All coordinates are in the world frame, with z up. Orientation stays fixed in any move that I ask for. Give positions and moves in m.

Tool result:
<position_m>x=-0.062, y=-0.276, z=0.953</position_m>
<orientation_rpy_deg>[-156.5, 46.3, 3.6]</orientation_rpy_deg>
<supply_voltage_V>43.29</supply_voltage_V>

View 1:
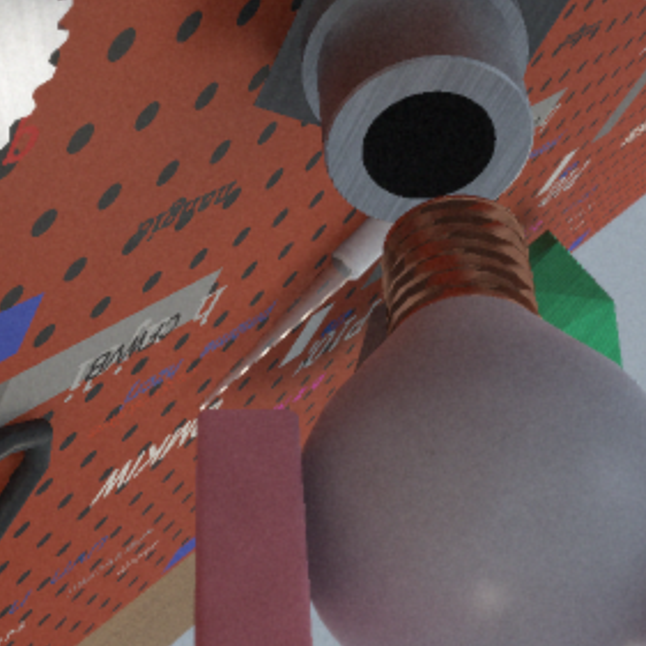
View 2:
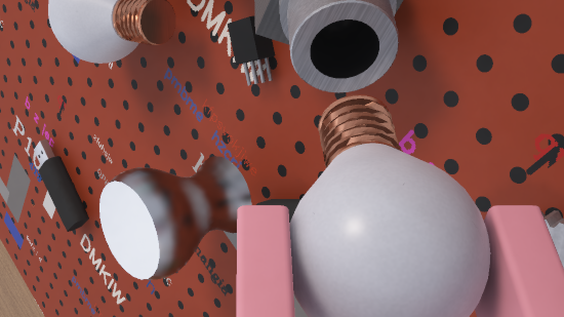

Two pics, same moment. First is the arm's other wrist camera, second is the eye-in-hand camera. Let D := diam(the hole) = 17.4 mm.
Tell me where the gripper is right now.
x=-0.062, y=-0.276, z=0.953
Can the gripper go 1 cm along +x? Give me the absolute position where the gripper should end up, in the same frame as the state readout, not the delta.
x=-0.052, y=-0.276, z=0.953
